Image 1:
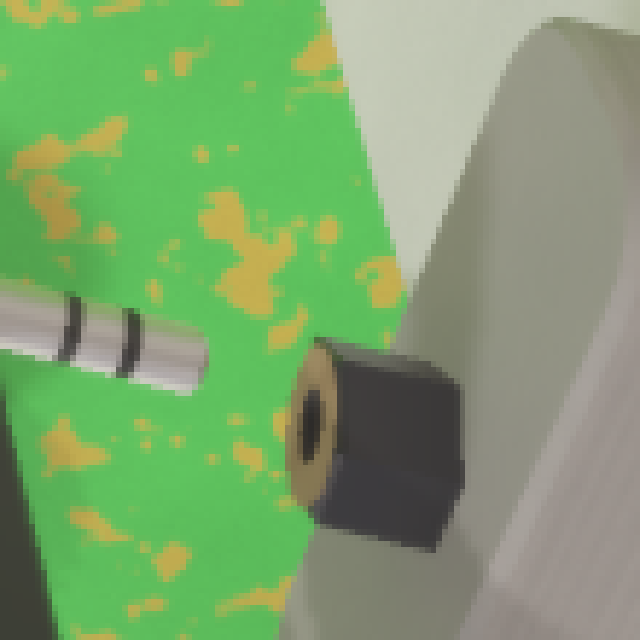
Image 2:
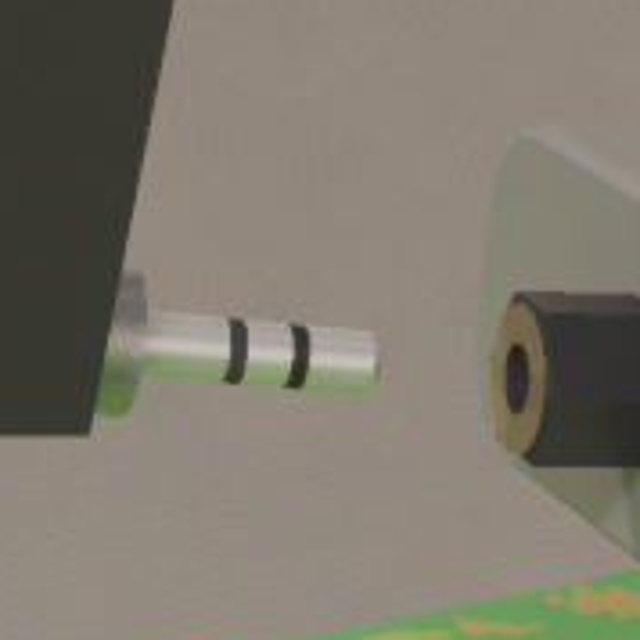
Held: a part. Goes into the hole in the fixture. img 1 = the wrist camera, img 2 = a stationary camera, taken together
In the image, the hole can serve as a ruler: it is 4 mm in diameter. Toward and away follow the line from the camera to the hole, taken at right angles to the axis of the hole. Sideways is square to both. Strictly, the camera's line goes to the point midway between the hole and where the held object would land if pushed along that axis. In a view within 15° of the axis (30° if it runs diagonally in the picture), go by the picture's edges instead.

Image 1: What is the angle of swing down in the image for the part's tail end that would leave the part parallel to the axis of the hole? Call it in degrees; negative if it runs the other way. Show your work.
Tip at (200, 362)
10 mm back along its center line: (34, 320)
If it were straight, that would be at (30, 321)
The difference has a component of 1.6 px up in the image
At about 19.7 px/mm, that's 1.6 / 19.7 = 0.1 mm
Its tail end leans asin(0.1 / 10) = 1° that way, so its tip points down in the image
=> 1
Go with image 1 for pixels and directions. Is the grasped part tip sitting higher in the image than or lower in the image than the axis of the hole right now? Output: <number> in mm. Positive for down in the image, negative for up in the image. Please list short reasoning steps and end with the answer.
Tip at (200, 362), hole at (311, 425)
Gap along the axis ≈ 7.4 mm
Pushed straight in, it lands at (325, 391)
Its miss has a component of 36.4 px up in the image
Scale that way ≈ 19.59 px/mm
Offset = 36.4 / 19.59 = 1.9 mm
=> -1.9
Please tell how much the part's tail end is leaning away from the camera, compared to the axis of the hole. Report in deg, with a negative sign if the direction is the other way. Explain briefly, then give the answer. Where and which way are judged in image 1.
If it were straight, the part would be seen about 74° from end-on
It's seen about 69° from end-on
Its tail end leans 74 - 69 = 5° closer to the camera, so its tip points farther from the camera
=> -5
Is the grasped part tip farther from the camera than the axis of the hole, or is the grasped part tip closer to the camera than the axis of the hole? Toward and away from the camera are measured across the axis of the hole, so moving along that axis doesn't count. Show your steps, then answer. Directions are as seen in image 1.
Image 1: tip at (200, 362), hole at (311, 425)
Image 2: tip at (374, 364), hole at (517, 378)
Let g be the gap along the axis, d the offset away from image 1's camera, and s the offset downward in image 1
s ≈ -1.9 mm
In image 1 it looks 6.4 mm out along the axis: 0.95 g + 0.33 d = 6.4
In image 2 it looks -0.7 mm across the axis (down is positive): 0.88 d - 0.47 s = -0.7
Solving: g = 7.4 mm, d = -1.8 mm
=> Closer
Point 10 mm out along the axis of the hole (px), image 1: (143, 385)
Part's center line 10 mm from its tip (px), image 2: (198, 348)
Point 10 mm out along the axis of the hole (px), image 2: (344, 377)
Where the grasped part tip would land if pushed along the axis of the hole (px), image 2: (501, 365)
